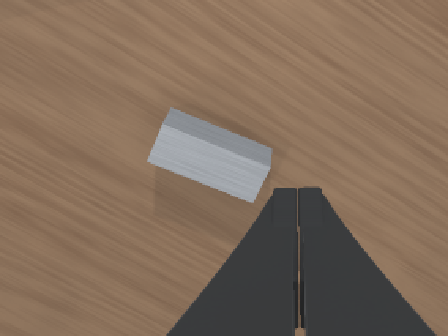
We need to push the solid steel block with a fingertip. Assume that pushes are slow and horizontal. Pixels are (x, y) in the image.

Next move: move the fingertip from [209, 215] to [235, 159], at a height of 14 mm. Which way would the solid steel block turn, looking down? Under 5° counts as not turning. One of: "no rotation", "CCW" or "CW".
CCW
